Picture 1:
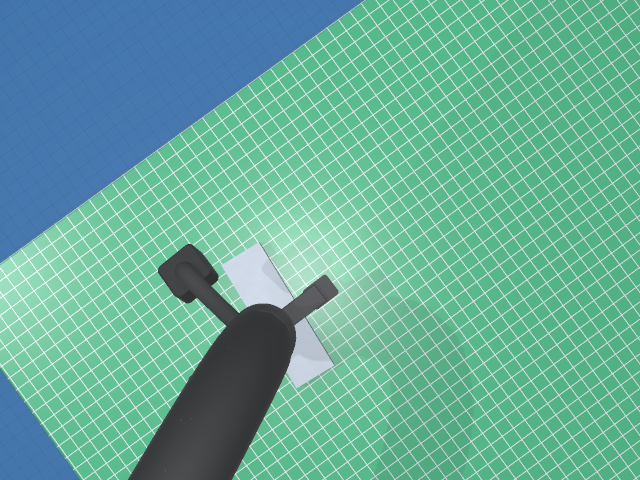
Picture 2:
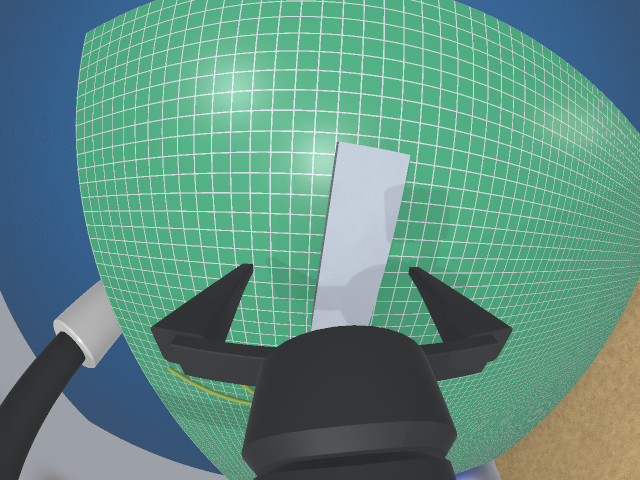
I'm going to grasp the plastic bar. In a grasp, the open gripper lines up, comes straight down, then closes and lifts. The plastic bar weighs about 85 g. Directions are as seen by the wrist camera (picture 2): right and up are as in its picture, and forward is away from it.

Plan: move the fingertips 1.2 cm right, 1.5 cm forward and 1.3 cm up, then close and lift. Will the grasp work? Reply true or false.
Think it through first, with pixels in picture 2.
Open fingertips: (277, 244) and (417, 247)
Their height above the table: 0.5 cm
Way in: clear.
The fingers overlap it by 1.2 cm from their tips.
Width at the pads: 4.0 cm
Once gripped, the pads press on it about 5° from head-on.
Weight: about 85 g
Center of mass: (353, 252), 0.3 cm horizontally from the middle of where it's gripped
The pads can hold that.
Answer: true
